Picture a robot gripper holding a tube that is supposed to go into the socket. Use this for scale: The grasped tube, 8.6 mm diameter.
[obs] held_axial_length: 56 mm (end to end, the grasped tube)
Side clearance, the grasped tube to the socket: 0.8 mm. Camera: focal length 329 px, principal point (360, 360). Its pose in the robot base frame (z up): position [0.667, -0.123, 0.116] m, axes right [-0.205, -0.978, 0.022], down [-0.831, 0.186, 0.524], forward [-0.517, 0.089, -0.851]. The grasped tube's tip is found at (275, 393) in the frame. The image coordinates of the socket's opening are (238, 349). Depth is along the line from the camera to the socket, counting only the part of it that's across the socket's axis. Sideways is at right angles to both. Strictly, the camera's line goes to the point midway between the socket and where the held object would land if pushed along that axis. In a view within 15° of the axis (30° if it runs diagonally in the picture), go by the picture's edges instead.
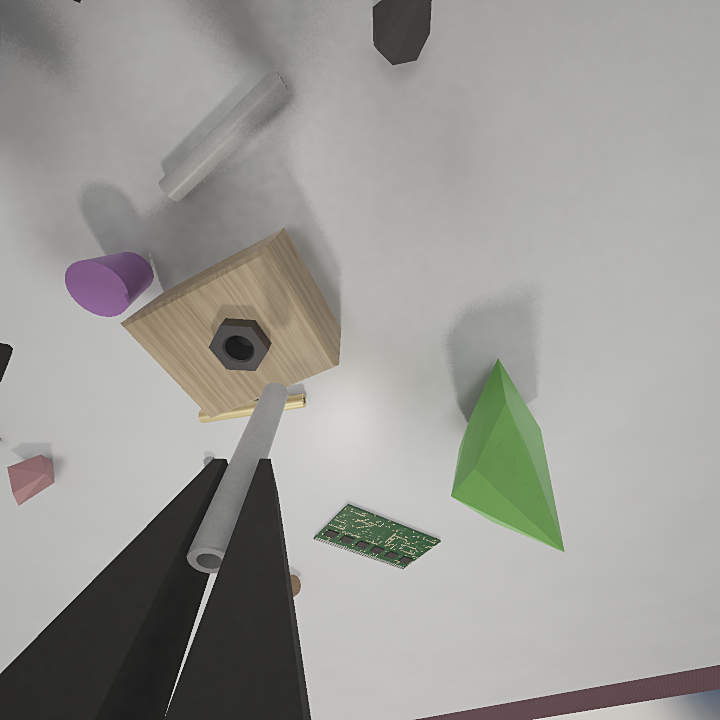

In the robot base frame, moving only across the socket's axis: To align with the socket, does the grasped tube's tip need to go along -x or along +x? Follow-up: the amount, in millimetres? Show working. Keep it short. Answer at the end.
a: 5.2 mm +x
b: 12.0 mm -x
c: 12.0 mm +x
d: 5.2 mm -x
Move right ≈ -17.5 mm, along [-0.64, -0.77, 0.00]
Move to the far side ≈ -1.1 mm, along [-0.77, 0.64, 0.00]
x: -17.5 × -0.64 + -1.1 × -0.77 = 12.0 mm
Answer: c
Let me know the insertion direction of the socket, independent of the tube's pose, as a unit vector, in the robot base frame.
[0.00, 0.00, -1.00]
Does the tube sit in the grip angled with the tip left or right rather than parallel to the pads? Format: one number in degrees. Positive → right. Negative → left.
0
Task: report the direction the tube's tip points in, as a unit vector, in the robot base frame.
[-0.06, 0.00, -1.00]
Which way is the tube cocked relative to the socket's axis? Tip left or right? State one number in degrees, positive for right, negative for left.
+3
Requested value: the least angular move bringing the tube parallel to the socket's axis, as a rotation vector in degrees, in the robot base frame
[0, -4, 0]
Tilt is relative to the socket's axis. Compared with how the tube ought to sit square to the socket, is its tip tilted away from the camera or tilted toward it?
Away from the camera
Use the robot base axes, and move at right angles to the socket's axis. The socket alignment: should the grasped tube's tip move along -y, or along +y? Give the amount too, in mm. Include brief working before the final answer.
Move right ≈ -17.5 mm, along [-0.64, -0.77, 0.00]
Move to the far side ≈ -1.1 mm, along [-0.77, 0.64, 0.00]
y: -17.5 × -0.77 + -1.1 × 0.64 = 12.8 mm
Answer: 12.8 mm +y
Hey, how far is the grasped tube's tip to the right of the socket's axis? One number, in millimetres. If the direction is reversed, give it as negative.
+17.5
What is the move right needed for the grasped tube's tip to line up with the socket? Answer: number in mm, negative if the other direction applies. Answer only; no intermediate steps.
-17.5
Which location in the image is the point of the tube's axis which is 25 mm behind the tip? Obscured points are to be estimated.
(255, 444)
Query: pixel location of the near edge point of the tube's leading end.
(280, 383)
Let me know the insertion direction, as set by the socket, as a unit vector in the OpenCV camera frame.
[-0.02, -0.52, 0.85]
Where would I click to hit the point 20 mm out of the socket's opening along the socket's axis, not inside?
(219, 381)
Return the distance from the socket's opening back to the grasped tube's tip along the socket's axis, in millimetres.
14.2
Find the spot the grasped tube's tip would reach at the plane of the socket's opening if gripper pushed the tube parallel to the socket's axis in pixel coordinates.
(283, 370)
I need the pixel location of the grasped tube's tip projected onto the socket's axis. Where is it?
(225, 370)
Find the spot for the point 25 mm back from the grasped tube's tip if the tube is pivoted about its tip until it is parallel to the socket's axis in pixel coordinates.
(257, 448)
